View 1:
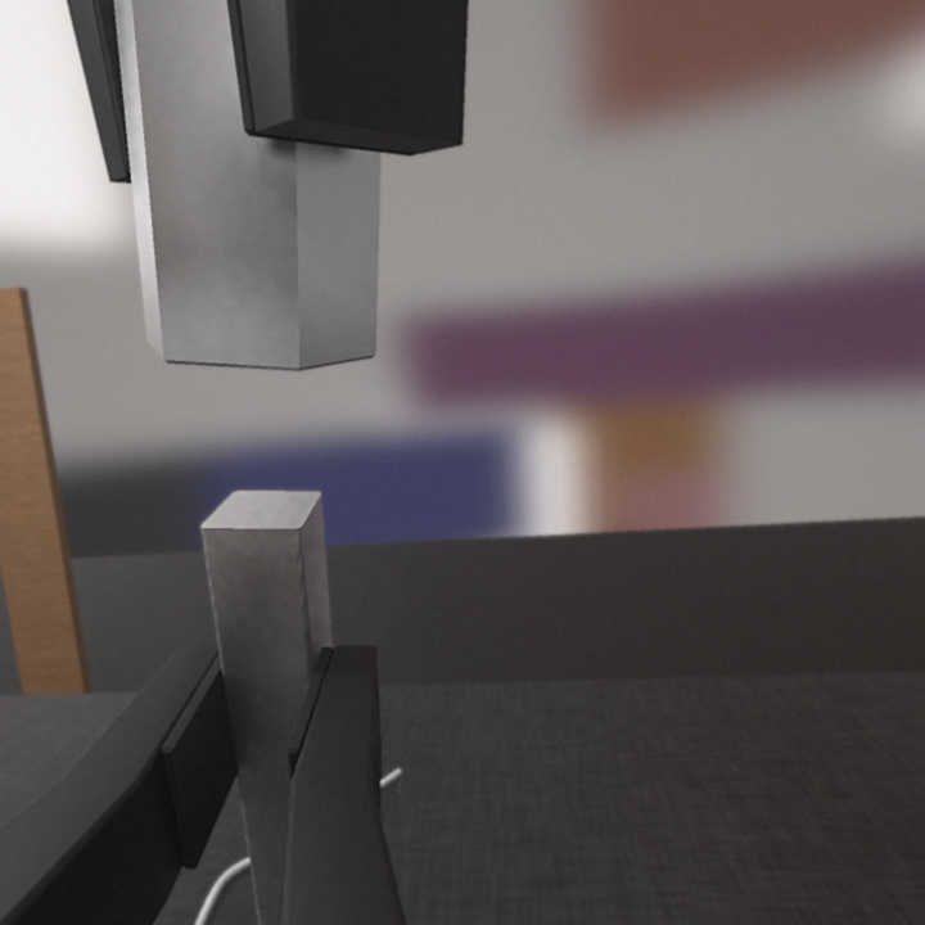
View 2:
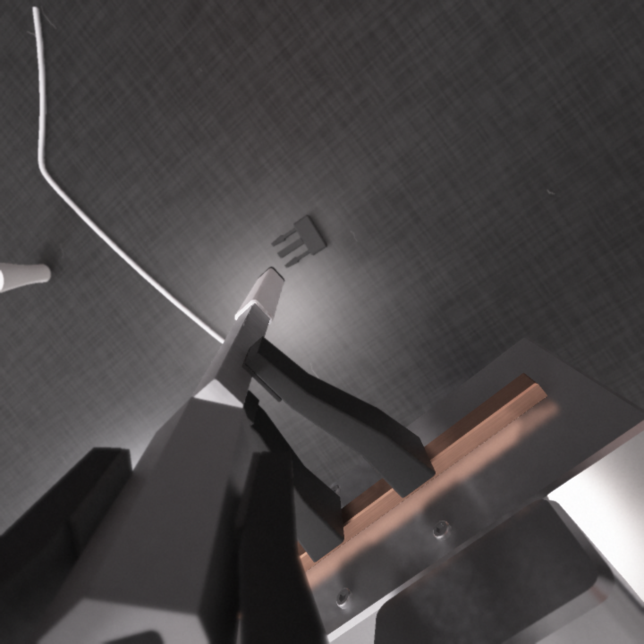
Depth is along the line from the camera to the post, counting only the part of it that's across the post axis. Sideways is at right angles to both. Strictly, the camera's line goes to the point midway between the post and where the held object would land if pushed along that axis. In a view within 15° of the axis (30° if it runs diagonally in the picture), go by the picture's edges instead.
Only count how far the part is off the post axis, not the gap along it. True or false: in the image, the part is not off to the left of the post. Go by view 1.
True
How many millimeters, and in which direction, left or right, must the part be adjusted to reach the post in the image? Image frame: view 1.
1 mm, left
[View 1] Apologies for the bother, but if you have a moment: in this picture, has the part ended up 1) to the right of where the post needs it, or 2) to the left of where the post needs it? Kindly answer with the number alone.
1
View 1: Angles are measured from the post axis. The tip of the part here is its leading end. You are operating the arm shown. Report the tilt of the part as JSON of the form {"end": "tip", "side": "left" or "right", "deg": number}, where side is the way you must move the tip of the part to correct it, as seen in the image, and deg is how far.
{"end": "tip", "side": "right", "deg": 3}
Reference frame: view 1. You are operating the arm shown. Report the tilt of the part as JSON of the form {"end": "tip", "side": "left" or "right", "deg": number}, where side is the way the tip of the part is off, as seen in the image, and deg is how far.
{"end": "tip", "side": "left", "deg": 3}
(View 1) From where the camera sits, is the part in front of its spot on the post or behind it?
in front
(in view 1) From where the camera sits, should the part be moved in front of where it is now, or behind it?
behind
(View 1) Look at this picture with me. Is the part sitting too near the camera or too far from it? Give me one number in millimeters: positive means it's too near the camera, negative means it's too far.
+2 mm
